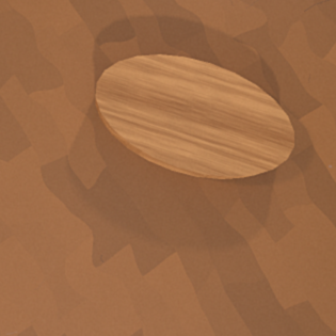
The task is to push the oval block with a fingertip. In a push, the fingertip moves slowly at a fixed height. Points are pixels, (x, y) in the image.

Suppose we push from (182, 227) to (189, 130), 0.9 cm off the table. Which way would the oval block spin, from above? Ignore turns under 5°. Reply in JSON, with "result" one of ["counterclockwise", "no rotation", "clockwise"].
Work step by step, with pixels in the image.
In the image, it goes mostly up.
The center of mass is at (190, 117).
The push's line passes through the center of mass.
Pushing up, through the center of mass, slides it with almost no turn.
Answer: {"result": "no rotation"}
